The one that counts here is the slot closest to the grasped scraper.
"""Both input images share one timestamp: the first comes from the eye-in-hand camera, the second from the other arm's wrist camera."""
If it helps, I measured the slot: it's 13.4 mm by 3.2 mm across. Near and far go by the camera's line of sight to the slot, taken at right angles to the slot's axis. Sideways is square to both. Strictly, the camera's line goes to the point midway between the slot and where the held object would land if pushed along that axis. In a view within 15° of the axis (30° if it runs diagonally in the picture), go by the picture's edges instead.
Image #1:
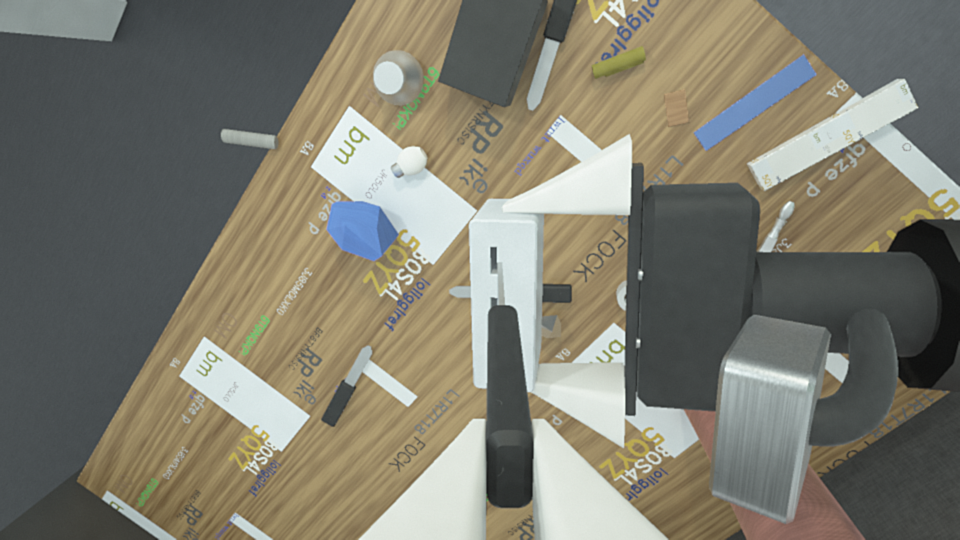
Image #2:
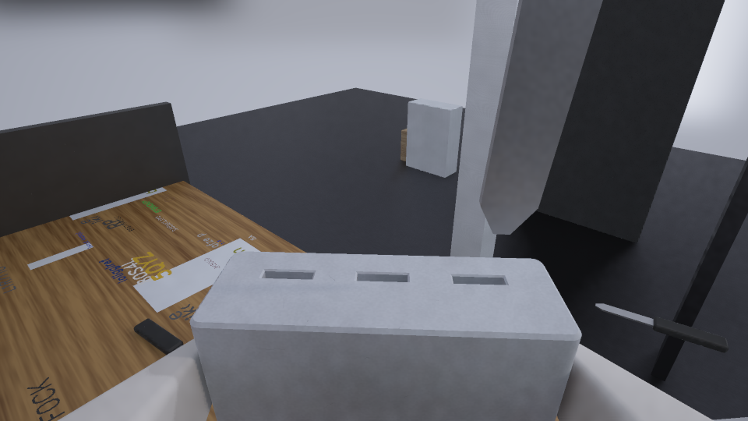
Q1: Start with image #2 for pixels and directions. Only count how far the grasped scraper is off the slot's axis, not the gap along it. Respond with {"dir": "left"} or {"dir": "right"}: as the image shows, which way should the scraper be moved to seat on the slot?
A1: {"dir": "left"}
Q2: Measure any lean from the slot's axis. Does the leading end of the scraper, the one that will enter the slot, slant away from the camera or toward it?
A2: away
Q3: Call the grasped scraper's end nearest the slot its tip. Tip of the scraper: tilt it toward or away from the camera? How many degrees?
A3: Toward, 9°
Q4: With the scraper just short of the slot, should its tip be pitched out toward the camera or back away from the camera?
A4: Out toward the camera
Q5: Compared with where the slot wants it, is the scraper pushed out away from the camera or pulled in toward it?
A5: Pulled in
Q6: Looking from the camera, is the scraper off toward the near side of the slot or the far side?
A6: Near side
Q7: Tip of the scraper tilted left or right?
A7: Left
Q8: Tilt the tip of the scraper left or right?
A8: Right
